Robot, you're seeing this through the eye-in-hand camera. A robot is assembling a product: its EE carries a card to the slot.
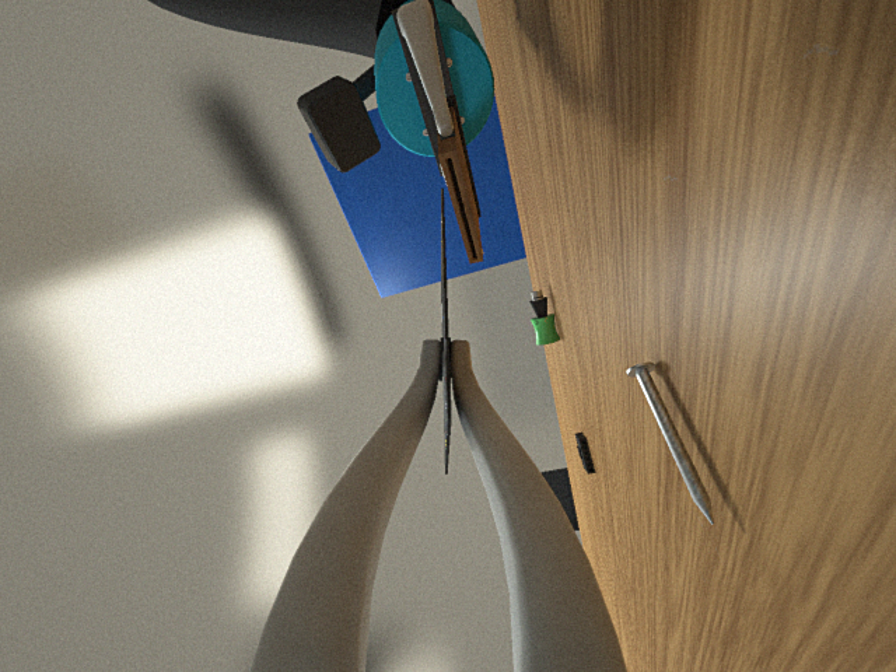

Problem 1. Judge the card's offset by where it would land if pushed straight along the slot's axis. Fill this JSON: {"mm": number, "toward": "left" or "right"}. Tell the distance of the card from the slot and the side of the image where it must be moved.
{"mm": 10.2, "toward": "right"}
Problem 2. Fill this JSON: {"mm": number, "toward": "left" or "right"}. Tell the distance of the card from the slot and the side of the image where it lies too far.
{"mm": 10.2, "toward": "left"}
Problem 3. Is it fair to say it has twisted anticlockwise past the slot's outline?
No
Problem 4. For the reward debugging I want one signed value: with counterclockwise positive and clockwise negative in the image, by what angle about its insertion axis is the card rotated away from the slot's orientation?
-16°
